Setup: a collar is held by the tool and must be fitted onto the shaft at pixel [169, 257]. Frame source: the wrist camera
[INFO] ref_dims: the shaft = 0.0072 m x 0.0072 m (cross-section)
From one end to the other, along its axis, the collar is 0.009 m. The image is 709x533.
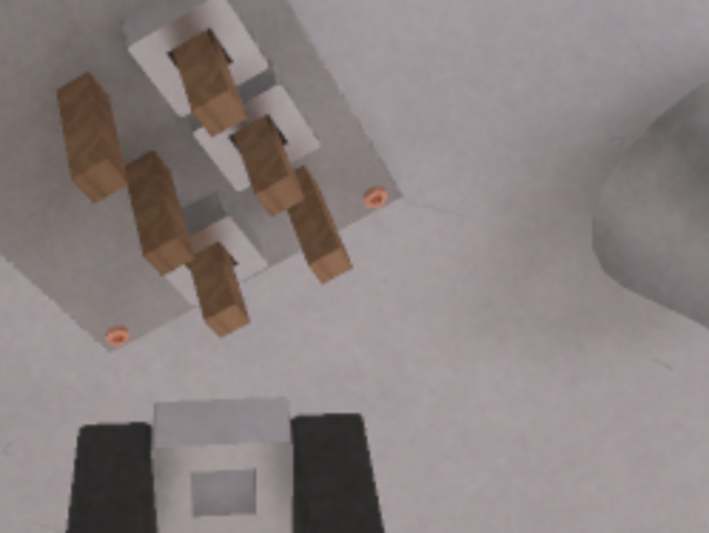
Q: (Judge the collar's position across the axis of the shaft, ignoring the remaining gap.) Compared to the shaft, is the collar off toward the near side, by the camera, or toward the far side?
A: Toward the near side, 10 mm.
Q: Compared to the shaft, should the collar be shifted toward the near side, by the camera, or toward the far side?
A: Toward the far side, 10 mm.
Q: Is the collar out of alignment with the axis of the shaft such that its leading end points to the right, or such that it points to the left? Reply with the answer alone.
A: right
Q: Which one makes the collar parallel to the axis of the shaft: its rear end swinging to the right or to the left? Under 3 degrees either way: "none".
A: right
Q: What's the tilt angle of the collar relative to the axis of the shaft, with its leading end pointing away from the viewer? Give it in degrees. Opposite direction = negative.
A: 11
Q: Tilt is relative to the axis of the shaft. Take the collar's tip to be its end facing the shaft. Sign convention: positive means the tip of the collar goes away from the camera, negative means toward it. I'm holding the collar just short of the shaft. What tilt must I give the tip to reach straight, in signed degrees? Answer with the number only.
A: -11
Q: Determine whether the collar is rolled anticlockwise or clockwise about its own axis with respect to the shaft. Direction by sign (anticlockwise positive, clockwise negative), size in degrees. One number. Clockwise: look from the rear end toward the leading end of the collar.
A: -28
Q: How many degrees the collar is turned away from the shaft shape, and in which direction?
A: 28° clockwise
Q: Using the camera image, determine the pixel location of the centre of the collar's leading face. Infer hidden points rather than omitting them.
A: (222, 445)
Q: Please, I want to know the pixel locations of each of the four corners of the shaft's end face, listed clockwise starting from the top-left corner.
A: (142, 256), (176, 237), (194, 259), (162, 276)
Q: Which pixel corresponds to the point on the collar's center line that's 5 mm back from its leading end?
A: (223, 471)
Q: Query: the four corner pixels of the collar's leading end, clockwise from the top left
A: (152, 400), (288, 394), (287, 487), (160, 493)
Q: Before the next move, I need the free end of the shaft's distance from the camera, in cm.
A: 20.0 cm
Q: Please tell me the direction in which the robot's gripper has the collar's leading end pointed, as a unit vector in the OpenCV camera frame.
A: [-0.06, -0.54, 0.84]
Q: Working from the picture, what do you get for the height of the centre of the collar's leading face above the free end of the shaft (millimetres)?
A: 49
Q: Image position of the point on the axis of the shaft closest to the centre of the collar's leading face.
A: (225, 482)
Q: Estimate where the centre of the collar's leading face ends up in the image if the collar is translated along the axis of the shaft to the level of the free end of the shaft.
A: (164, 220)
